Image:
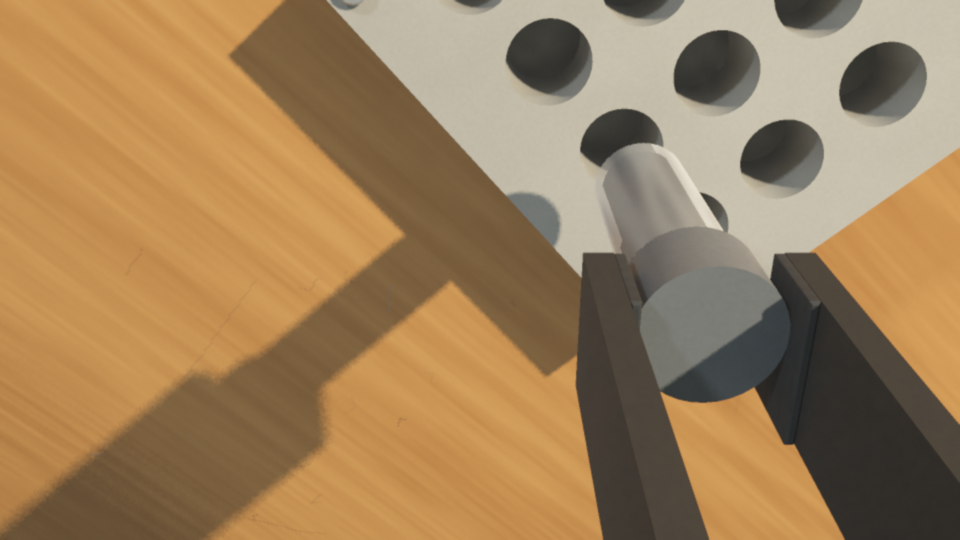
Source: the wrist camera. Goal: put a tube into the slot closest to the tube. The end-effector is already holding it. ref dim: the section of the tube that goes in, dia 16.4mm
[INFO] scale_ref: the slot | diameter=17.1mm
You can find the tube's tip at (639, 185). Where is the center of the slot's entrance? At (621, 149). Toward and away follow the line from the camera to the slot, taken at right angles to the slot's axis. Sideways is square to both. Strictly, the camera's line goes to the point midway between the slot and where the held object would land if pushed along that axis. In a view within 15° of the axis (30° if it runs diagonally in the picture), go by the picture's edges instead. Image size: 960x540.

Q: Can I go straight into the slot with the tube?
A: Yes. It's lined up and straight, so guide it straight in.
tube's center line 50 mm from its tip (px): (701, 318)
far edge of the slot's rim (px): (638, 184)
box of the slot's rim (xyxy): [579, 108, 663, 188]
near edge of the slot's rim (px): (604, 113)
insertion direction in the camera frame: [0.00, -0.43, 0.90]
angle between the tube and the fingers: 0 degrees
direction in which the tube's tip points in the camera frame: [0.00, -0.43, 0.90]
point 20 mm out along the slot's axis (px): (637, 183)
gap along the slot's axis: 21.8 mm
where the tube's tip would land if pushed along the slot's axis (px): (621, 148)
